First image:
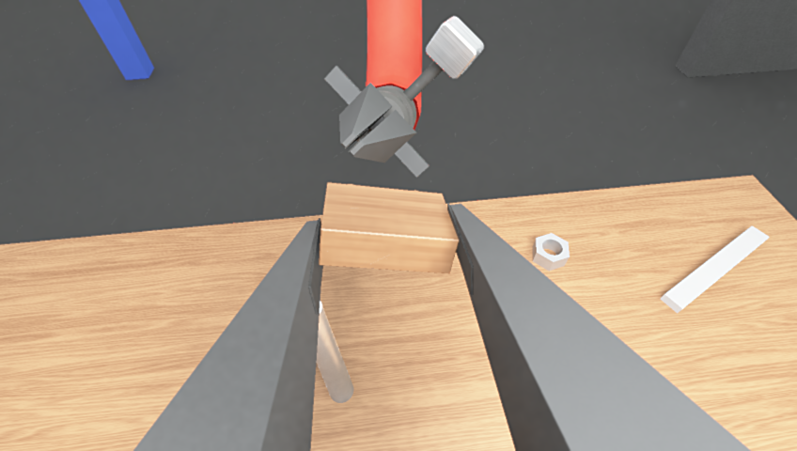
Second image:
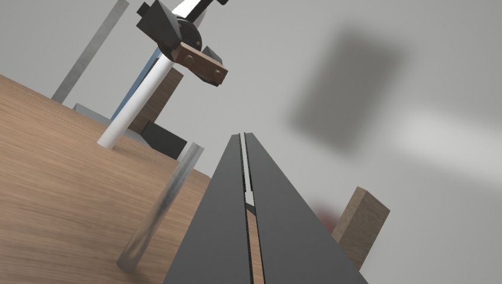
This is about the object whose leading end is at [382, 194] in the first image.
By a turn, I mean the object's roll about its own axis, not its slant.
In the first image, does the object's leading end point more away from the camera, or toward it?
Away

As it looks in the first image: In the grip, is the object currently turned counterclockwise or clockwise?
Clockwise
